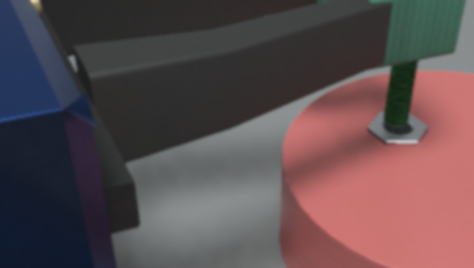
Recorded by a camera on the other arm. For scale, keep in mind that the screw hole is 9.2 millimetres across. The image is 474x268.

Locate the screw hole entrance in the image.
x=398, y=125
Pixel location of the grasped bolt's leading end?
x=395, y=120
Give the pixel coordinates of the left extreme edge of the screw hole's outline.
x=383, y=123
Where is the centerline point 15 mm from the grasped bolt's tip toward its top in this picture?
x=402, y=75
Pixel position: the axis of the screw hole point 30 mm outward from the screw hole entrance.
x=413, y=34
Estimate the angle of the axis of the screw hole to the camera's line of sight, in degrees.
59 degrees
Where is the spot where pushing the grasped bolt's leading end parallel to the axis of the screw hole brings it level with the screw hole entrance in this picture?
x=393, y=130
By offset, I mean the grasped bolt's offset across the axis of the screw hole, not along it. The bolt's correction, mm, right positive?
1.1 mm
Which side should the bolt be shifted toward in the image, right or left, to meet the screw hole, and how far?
Right, 1.1 mm
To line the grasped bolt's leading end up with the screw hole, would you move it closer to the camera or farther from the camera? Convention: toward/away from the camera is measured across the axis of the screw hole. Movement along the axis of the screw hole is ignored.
farther
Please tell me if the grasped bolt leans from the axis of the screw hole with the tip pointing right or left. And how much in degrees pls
0 degrees
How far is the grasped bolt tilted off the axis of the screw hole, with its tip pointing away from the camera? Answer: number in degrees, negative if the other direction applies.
0
